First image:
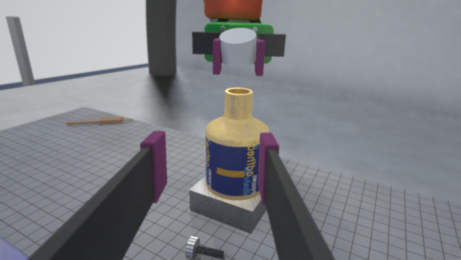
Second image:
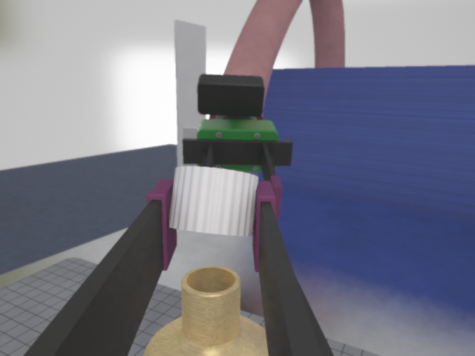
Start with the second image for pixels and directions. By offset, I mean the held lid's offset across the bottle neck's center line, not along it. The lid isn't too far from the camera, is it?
No, it isn't.

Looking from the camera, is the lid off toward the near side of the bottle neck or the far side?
Near side

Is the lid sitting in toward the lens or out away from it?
in

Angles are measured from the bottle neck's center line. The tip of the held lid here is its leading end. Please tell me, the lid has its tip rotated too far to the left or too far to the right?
Too far to the left.

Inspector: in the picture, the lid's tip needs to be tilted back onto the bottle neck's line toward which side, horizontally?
Right

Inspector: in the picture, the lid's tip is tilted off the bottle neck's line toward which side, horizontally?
Left

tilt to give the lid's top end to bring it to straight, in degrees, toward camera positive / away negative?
+20°

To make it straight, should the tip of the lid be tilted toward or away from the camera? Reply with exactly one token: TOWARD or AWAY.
AWAY
